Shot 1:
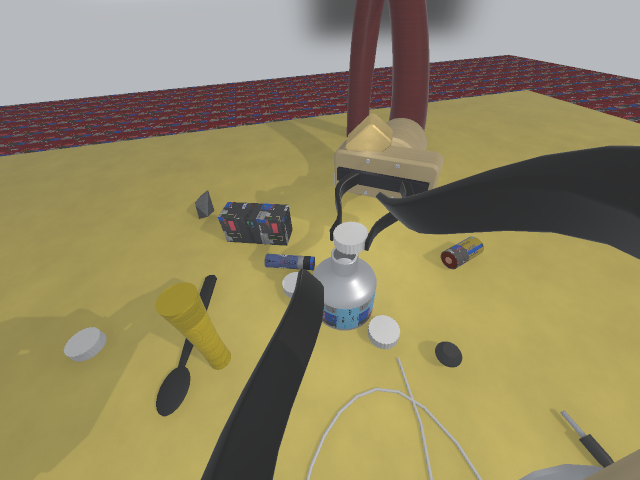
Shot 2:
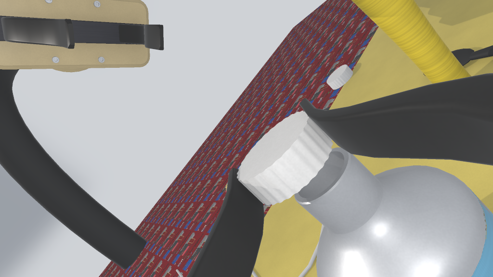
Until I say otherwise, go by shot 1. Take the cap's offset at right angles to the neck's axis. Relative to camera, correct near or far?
Near

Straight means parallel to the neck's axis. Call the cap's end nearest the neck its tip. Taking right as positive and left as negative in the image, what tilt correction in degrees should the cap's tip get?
-3.0°

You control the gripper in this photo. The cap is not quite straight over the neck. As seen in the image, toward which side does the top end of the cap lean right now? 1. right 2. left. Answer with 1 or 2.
2

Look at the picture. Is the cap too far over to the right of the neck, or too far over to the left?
right
